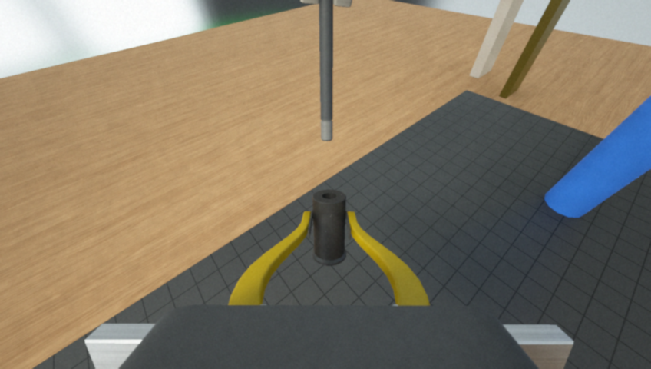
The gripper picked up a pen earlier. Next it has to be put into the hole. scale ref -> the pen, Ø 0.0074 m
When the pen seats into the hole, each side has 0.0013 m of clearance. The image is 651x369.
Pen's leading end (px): (326, 140)
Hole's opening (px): (329, 195)
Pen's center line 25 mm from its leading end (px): (326, 97)
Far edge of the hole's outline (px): (329, 192)
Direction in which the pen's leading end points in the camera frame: [0.00, 0.93, 0.37]
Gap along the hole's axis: 38.9 mm
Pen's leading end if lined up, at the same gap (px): (329, 139)
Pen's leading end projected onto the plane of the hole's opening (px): (327, 197)
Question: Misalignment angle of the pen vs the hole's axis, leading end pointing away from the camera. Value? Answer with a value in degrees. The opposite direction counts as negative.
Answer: 0
